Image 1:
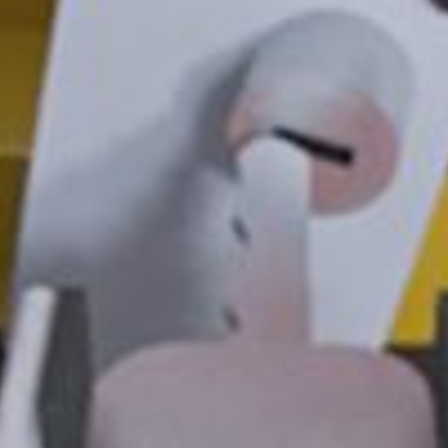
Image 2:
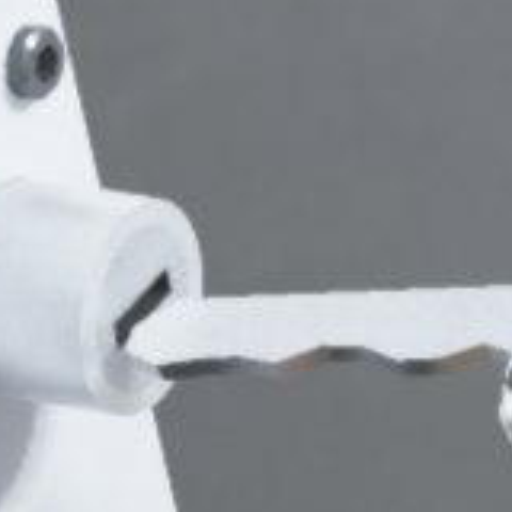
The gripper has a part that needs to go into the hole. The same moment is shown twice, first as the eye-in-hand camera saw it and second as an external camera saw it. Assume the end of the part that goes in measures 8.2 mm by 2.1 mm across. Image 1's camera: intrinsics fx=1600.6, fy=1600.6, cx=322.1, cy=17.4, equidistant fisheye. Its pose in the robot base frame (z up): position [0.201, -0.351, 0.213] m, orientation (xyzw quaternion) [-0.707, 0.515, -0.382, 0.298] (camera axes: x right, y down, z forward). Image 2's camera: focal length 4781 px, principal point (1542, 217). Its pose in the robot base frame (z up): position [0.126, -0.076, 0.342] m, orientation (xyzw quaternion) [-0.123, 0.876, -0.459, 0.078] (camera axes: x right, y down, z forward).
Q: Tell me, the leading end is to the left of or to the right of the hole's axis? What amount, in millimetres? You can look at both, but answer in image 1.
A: Left, 4.4 mm
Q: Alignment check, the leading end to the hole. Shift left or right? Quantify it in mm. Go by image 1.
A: Right, 4.4 mm
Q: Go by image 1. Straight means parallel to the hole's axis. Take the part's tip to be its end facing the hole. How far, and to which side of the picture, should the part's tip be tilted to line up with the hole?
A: 10° to the right
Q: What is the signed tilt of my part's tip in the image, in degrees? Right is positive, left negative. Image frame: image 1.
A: -10°
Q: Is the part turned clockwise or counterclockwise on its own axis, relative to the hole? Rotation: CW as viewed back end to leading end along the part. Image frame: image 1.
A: Counterclockwise
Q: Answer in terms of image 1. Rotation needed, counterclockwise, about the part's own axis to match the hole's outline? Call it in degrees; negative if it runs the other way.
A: -13
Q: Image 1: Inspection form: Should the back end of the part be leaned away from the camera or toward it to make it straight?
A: The back end should be leaned 6° away from the camera.
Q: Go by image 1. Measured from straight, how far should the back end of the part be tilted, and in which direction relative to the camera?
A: 6°, away from the camera
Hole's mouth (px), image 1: (313, 147)
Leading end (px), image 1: (267, 148)
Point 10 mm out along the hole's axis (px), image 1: (294, 204)
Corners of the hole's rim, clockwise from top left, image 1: (275, 124), (356, 149), (350, 169), (270, 144)
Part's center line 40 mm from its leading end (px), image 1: (262, 402)
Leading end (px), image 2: (135, 346)
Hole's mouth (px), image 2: (142, 307)
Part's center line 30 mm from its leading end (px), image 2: (482, 333)
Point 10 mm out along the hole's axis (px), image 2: (249, 326)
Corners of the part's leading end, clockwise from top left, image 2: (134, 327), (144, 344), (135, 366), (126, 349)
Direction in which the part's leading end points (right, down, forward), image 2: [-0.99, 0.04, 0.17]
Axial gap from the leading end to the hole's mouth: 1.8 mm
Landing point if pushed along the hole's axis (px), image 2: (115, 343)
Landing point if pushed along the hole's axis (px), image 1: (271, 138)
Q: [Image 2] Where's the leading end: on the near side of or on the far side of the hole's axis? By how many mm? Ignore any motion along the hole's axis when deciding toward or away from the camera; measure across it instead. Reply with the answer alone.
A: Near side, 3.1 mm
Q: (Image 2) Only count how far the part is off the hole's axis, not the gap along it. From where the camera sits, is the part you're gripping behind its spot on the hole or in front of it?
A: In front
